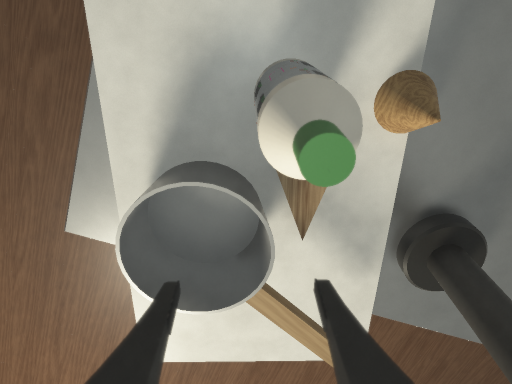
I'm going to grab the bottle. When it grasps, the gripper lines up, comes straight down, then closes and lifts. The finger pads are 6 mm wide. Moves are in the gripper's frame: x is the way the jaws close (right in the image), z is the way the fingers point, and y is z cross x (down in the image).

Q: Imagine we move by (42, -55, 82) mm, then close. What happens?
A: The fingers miss it, and close on air.
